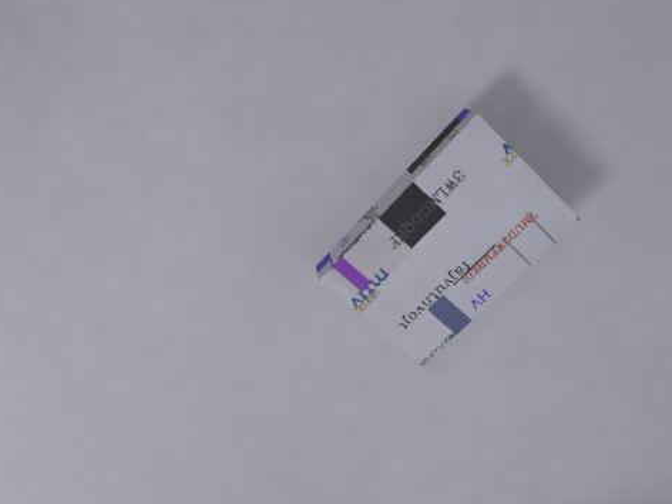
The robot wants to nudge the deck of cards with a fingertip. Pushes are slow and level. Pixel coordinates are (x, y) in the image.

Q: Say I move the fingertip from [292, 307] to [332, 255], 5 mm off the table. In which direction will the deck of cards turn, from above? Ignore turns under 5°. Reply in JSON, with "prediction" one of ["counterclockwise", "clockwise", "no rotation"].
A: {"prediction": "clockwise"}
